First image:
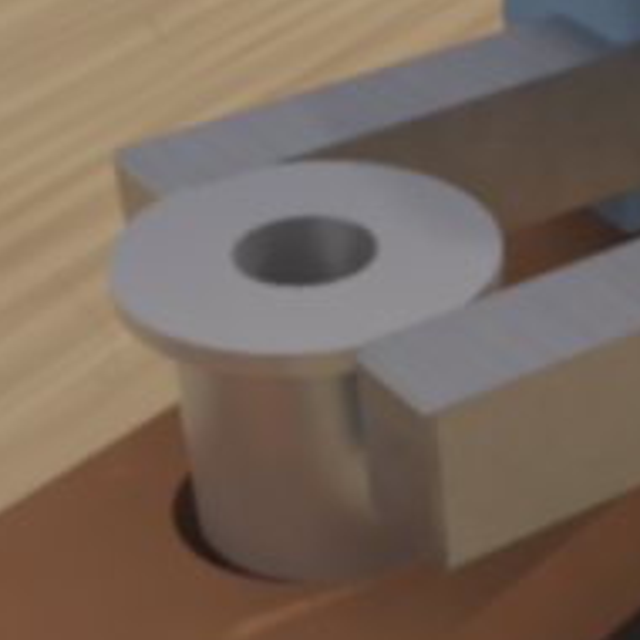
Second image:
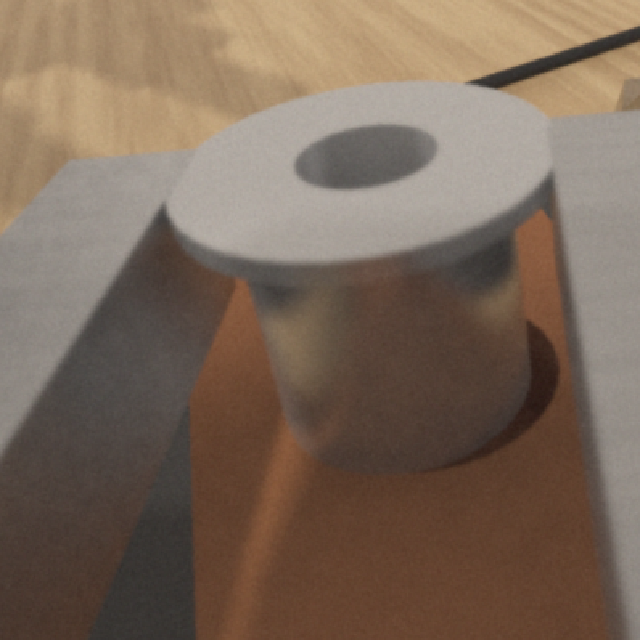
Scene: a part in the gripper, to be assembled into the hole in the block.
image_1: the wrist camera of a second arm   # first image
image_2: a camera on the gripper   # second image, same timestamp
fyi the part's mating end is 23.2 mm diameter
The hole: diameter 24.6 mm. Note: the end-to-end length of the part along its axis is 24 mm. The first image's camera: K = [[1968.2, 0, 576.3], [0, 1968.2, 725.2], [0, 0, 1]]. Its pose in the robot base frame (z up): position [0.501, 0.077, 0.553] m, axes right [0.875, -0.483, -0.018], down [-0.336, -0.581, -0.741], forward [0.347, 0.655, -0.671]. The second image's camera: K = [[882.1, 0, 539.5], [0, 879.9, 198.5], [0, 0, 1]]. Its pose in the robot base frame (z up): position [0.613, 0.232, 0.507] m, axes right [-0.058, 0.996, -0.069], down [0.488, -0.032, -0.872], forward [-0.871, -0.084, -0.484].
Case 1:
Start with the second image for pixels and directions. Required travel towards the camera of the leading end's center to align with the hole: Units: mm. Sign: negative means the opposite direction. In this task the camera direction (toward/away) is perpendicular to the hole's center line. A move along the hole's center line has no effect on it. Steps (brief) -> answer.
The second image: leading end at (409, 381), hole at (431, 376)
The first image: leading end at (332, 501), hole at (312, 496)
Let g be the gap along the axis, d the offset away from the second image's camera, and s the offset to the right in the second image
s ≈ -2.2 mm
In the second image it looks -0.1 mm out along the axis: 0.77 g + 0.63 d + 0.01 s = -0.1
In the first image it looks -0.6 mm out along the axis: 0.82 g - 0.33 d + 0.47 s = -0.6
Solving: g = 0.3 mm, d = -0.5 mm
Final answer: -0.5
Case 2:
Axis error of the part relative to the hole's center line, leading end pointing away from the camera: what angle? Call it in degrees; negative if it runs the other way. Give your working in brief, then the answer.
If it were straight, the part would be seen about 51° from end-on
It's seen about 50° from end-on
Its rear end leans 51 - 50 = 1° nearer to the camera, so its leading end points further from the camera
Final answer: 1
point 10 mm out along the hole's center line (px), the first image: (299, 399)
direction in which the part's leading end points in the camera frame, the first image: [0.01, 0.75, 0.67]
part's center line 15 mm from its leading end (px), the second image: (384, 249)
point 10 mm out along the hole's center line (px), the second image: (417, 290)
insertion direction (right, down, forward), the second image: [0.07, 0.87, 0.48]
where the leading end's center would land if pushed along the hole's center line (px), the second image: (409, 383)
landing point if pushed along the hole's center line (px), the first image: (332, 504)
